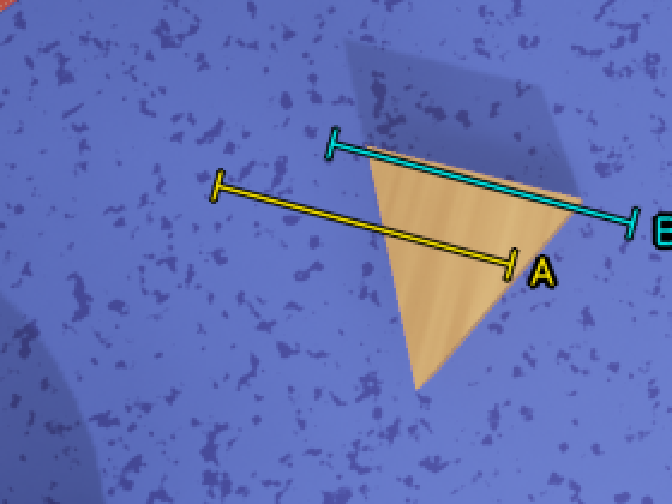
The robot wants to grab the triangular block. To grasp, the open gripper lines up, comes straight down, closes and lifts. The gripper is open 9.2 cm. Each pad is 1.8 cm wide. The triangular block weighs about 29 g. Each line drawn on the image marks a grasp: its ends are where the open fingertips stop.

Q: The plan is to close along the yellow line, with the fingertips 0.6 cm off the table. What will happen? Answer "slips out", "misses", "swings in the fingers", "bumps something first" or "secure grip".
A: bumps something first
